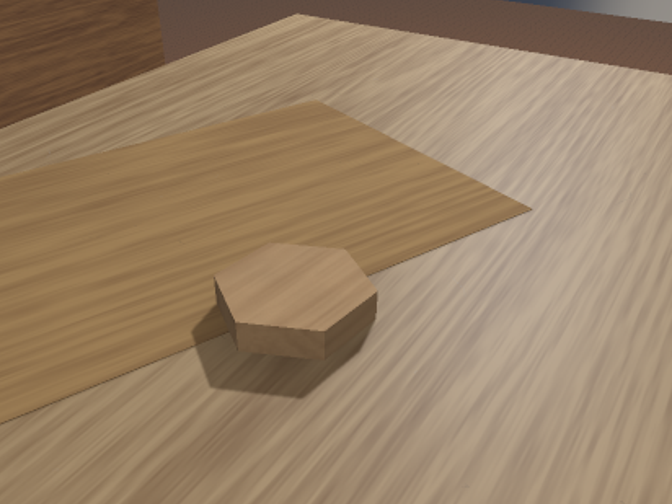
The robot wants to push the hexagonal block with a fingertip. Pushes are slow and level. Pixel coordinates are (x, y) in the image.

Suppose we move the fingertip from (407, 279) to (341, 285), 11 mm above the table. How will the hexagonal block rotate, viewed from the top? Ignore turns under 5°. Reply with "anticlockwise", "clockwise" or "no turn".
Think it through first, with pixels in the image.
In the image, it goes mostly left.
The center of mass is at (294, 297). Projected to the push's height, it's at (294, 290).
The push's line passes through the center of mass.
Pushing left, through the center of mass, slides it with almost no turn.
Answer: no turn
